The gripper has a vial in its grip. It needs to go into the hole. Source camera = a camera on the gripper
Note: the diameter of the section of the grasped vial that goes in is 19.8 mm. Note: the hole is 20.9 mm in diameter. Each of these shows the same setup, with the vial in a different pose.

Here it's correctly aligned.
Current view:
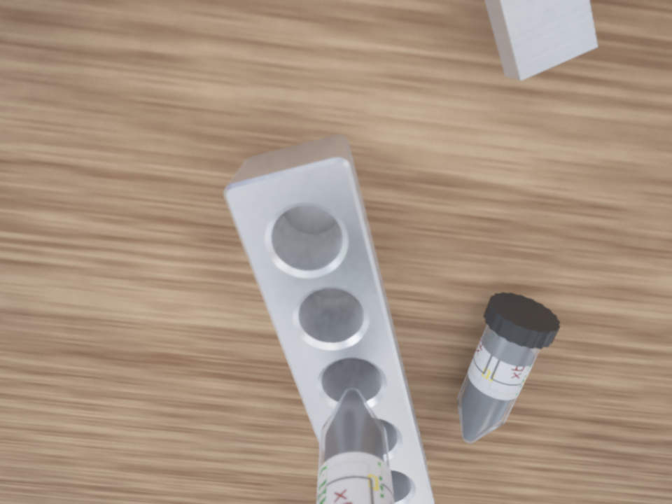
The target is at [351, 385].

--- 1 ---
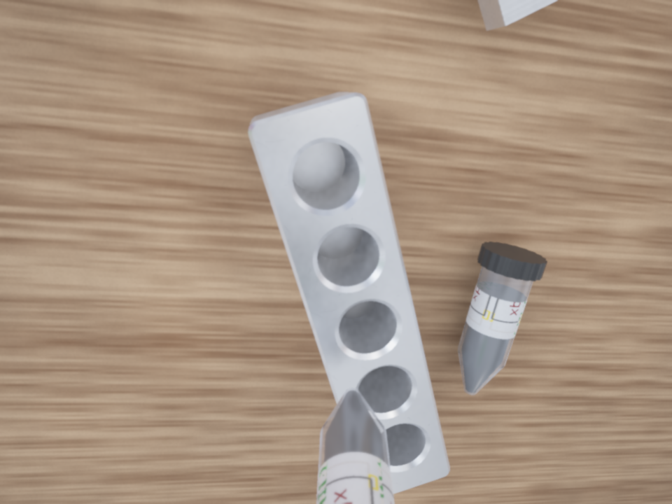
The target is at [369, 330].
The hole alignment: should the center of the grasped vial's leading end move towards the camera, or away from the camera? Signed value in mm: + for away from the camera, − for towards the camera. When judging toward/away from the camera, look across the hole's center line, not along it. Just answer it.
-12.9
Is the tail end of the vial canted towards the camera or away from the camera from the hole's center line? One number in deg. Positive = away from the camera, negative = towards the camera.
3

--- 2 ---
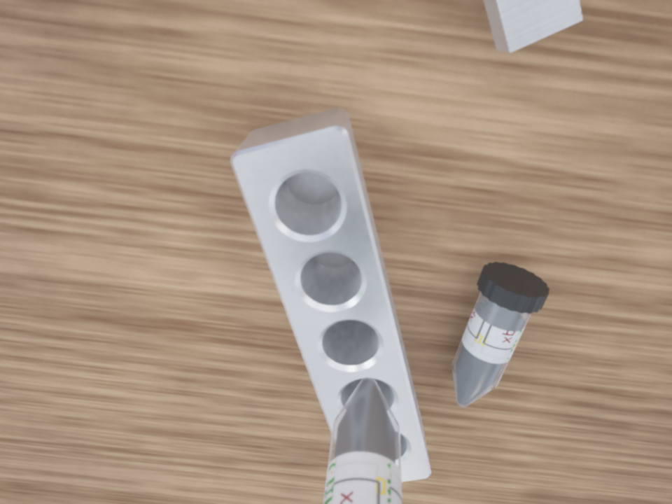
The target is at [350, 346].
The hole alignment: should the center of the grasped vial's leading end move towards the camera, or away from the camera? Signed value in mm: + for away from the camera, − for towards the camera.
-0.6
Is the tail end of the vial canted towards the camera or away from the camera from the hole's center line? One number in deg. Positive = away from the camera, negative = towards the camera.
5

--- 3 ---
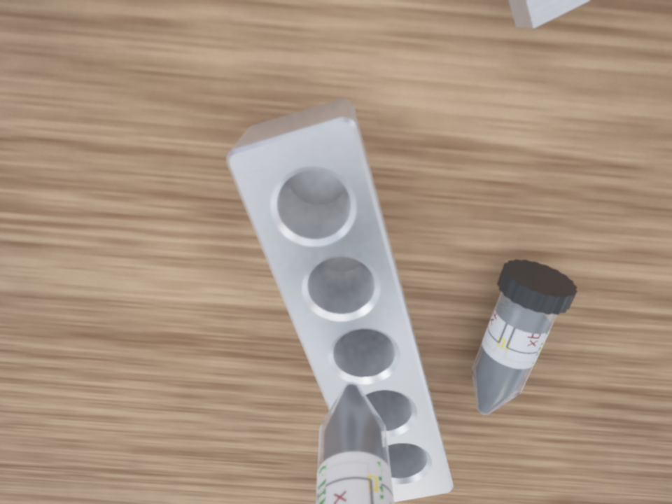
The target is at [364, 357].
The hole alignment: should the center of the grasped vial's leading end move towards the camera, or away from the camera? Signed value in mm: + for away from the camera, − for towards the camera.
-7.4
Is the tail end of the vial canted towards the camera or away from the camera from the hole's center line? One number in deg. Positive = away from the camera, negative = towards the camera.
2
